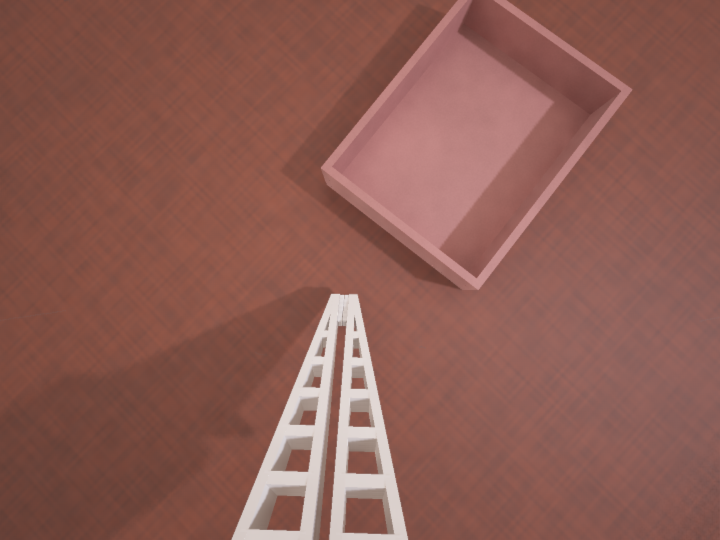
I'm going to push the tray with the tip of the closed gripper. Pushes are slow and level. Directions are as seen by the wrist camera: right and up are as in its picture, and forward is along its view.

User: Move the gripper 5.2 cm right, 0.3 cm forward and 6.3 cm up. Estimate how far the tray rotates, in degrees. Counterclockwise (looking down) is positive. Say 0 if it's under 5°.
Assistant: 0

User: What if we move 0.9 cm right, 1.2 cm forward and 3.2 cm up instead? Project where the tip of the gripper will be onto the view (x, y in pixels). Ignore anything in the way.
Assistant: (362, 238)

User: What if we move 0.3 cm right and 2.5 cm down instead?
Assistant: (349, 344)
